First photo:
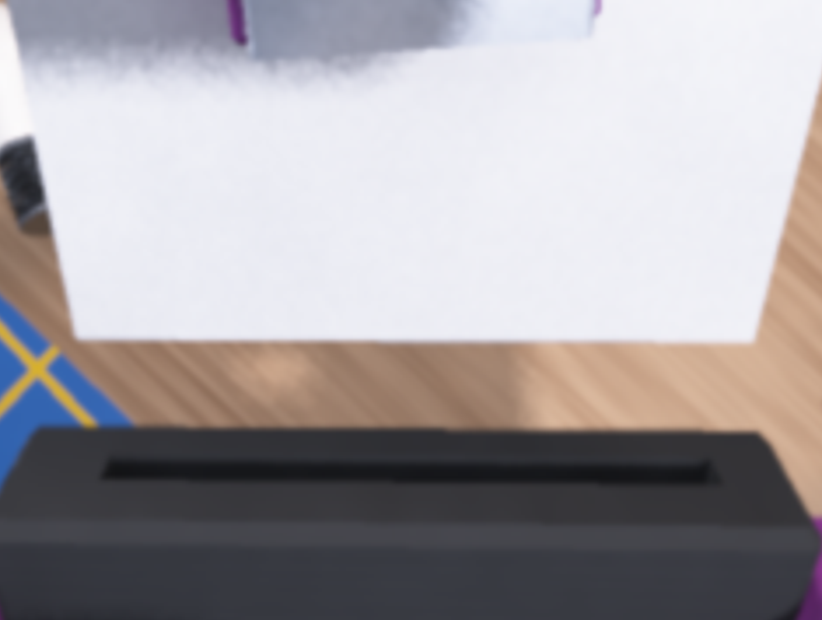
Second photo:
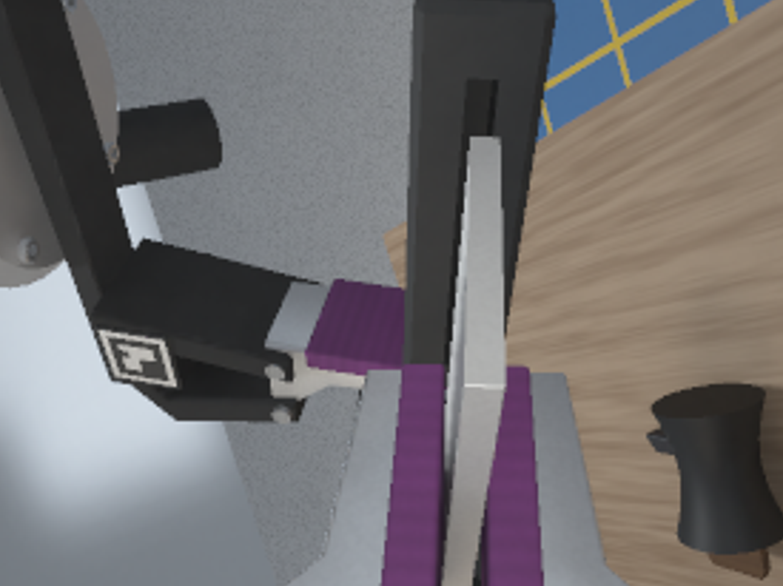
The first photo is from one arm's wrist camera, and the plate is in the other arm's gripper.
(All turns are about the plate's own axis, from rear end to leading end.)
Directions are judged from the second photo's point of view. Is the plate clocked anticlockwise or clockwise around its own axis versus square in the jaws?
Clockwise

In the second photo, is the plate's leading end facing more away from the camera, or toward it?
Away

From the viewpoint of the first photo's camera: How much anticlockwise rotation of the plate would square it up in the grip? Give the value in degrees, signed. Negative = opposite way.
4

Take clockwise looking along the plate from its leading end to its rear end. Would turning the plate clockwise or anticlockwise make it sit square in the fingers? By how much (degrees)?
Clockwise, 4 degrees

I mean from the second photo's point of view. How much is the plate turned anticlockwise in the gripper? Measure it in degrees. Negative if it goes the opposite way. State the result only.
-4
